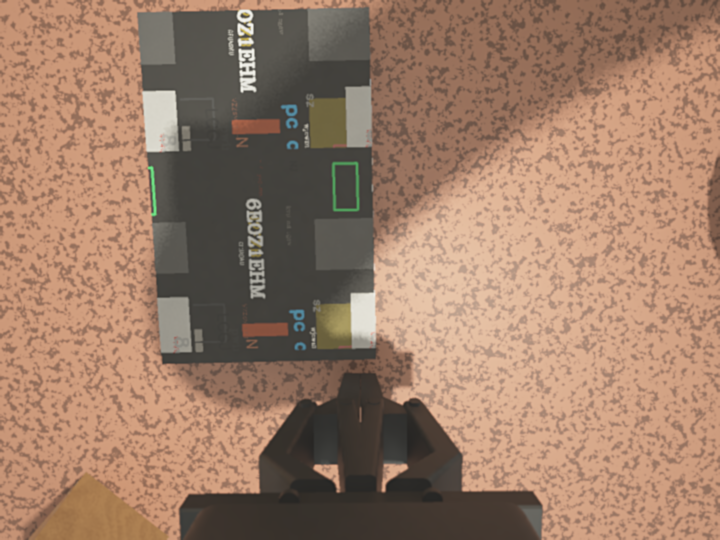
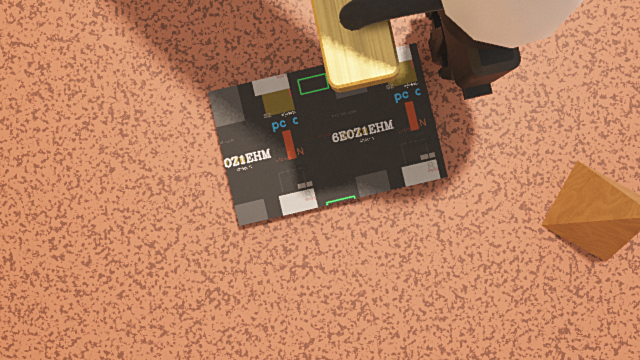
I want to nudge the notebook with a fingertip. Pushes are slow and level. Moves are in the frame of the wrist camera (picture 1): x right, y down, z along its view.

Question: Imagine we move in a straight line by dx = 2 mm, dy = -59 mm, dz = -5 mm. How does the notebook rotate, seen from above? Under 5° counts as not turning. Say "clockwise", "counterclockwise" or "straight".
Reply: counterclockwise
